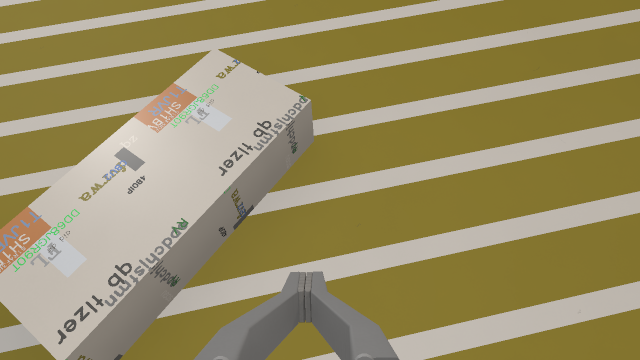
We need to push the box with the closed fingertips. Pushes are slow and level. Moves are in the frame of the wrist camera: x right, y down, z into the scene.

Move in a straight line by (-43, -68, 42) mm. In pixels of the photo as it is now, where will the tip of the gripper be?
(222, 127)

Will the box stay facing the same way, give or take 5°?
No.
